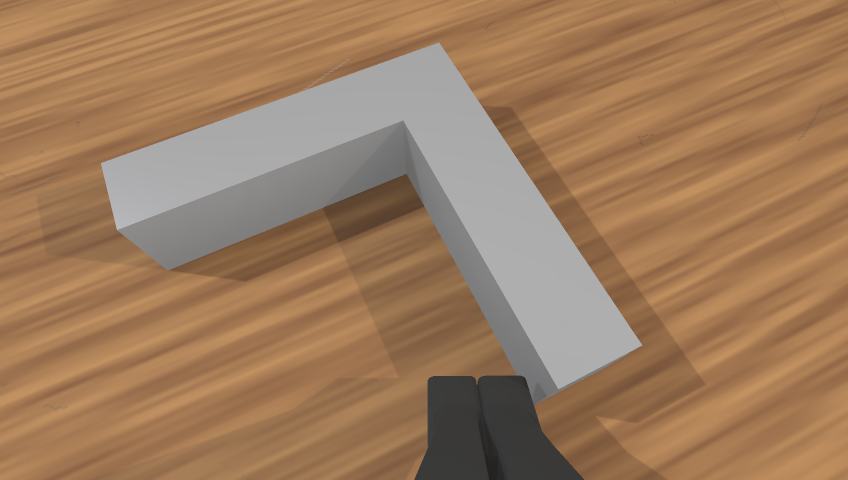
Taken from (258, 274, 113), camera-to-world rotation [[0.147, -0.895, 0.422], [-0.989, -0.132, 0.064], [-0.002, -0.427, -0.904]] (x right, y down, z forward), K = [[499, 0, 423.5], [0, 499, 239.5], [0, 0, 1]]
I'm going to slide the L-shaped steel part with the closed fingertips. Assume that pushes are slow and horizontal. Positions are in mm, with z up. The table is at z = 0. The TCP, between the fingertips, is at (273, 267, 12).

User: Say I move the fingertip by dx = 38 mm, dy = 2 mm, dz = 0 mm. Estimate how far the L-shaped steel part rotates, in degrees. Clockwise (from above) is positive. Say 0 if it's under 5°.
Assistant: -20
